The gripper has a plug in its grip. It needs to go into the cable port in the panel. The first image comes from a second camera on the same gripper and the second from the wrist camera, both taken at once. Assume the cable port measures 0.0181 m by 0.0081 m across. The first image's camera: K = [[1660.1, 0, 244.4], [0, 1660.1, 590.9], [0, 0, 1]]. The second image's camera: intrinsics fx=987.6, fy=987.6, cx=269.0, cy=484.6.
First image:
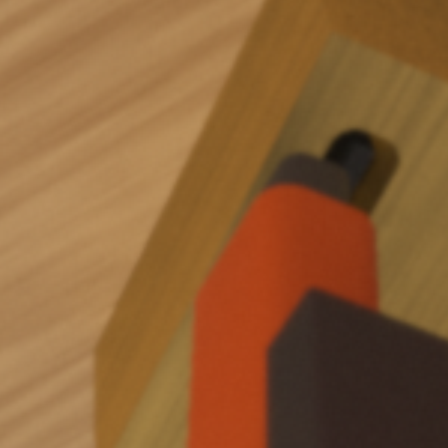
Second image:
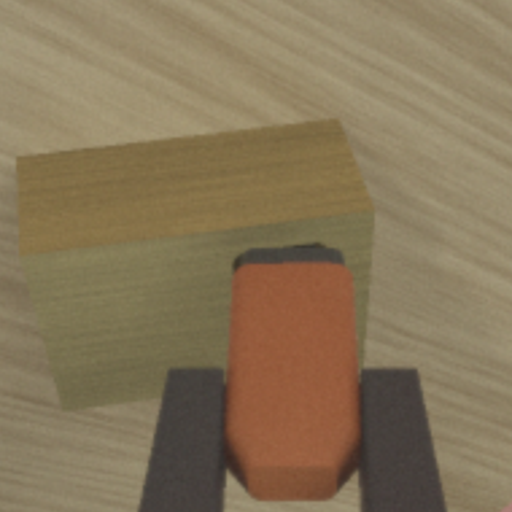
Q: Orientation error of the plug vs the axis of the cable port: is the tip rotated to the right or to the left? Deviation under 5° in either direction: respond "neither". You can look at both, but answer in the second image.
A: Right
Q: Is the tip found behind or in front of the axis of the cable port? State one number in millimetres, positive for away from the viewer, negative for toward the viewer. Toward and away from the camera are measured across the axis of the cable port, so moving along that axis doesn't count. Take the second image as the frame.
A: -7
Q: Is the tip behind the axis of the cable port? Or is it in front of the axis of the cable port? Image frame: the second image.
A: In front
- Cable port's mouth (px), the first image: (336, 206)
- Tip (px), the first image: (283, 221)
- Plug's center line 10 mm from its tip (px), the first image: (283, 286)
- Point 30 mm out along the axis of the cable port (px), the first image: (371, 362)
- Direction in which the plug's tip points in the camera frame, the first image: [0.02, -0.79, 0.62]
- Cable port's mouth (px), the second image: (281, 265)
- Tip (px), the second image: (292, 264)
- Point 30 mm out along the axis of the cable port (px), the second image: (314, 381)
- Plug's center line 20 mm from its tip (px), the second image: (292, 345)
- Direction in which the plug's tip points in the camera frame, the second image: [0.02, -0.79, 0.62]
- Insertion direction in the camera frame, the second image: [-0.17, -0.77, 0.61]
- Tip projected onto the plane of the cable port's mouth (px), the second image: (283, 231)
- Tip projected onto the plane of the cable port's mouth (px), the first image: (275, 177)
